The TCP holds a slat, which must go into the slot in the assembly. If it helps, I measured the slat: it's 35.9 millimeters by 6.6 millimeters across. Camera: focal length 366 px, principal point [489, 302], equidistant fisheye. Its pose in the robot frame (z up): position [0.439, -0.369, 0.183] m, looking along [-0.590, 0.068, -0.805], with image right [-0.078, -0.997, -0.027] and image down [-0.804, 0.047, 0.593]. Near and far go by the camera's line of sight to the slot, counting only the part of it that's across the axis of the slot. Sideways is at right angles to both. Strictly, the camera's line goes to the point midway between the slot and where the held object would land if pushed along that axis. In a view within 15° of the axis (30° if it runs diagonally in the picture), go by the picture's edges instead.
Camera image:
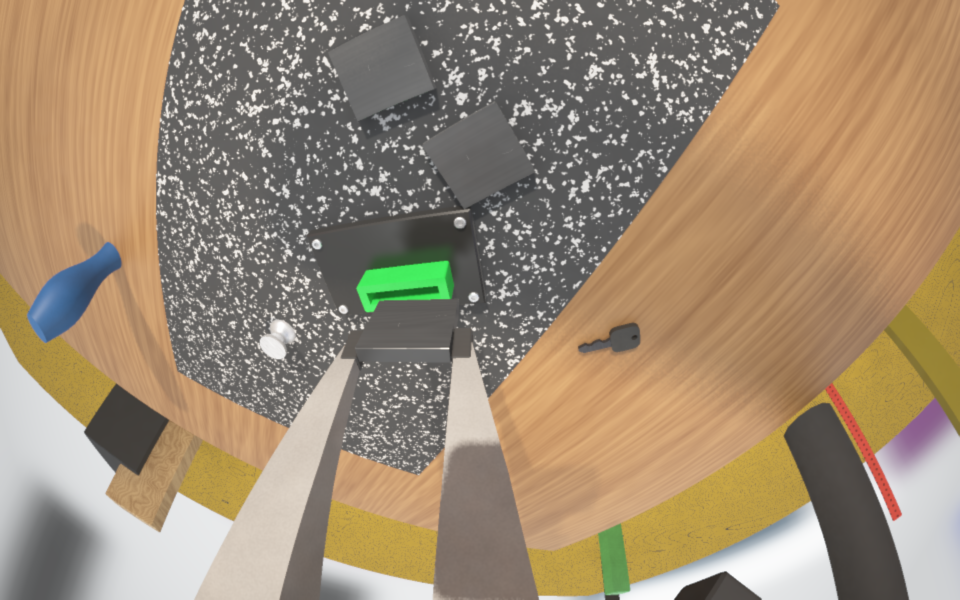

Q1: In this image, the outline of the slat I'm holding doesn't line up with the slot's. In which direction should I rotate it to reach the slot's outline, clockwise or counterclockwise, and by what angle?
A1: Counterclockwise, 5°.

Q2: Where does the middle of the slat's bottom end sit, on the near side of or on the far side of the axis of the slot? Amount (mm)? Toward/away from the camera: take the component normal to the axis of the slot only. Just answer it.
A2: 6.7 mm to the near side

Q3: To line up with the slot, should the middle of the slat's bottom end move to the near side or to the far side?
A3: Far side

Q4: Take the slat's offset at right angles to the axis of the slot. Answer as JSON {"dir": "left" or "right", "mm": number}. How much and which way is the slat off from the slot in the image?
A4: {"dir": "right", "mm": 8.6}

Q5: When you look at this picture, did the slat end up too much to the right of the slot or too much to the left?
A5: right

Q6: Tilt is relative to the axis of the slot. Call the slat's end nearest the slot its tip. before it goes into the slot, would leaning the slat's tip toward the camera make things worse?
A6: no

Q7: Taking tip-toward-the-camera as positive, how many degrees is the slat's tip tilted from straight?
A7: -5 degrees

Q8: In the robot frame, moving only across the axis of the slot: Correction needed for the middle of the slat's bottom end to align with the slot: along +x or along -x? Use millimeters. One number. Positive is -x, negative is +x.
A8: 2.1

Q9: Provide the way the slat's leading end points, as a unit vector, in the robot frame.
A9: [-0.10, 0.01, -1.00]

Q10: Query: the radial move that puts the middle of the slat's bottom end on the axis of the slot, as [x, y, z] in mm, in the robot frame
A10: [-2.1, 10.7, 0.0]

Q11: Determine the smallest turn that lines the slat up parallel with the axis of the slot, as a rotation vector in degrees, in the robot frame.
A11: [-1, -6, 0]

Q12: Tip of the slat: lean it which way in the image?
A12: Left
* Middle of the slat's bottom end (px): [418, 305]
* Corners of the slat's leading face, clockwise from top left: [379, 300], [458, 298], [459, 311], [382, 312]
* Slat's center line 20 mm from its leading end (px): [409, 331]
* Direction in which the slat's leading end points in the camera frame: [0.02, -0.51, 0.86]
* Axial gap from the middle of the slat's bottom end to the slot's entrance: 11.6 mm
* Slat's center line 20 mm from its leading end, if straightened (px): [410, 335]
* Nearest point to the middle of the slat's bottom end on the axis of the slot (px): [397, 310]
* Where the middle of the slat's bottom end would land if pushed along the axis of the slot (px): [423, 290]
